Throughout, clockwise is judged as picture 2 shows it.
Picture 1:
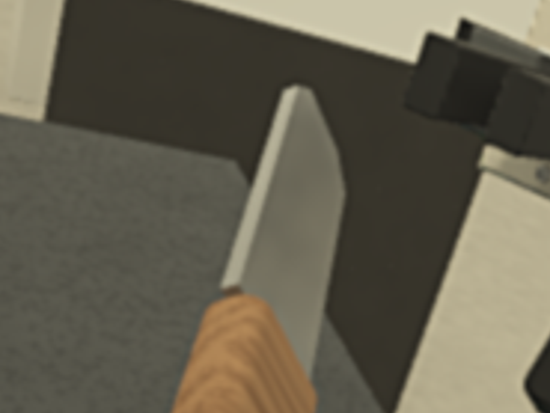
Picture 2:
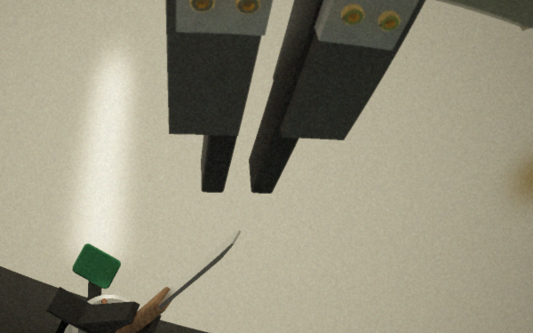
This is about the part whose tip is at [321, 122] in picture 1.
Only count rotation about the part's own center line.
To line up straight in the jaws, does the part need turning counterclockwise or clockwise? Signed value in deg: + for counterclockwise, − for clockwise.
+15
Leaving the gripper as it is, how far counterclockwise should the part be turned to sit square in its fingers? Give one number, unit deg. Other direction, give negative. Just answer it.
+15
